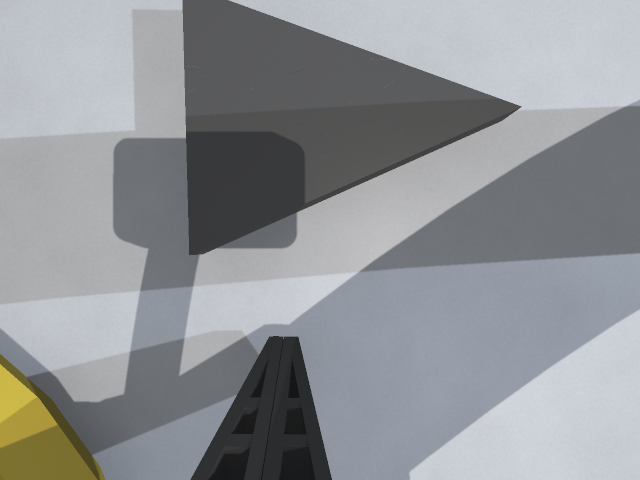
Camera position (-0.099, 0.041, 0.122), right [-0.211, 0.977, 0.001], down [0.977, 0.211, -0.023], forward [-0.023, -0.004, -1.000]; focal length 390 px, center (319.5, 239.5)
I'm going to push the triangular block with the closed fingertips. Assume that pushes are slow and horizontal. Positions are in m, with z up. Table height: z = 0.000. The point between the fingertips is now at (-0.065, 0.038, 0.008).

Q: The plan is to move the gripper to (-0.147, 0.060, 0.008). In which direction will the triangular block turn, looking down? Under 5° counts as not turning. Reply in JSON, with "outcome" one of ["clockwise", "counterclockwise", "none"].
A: {"outcome": "counterclockwise"}

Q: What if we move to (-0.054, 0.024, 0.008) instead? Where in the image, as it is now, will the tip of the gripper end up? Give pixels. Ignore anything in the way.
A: (231, 388)
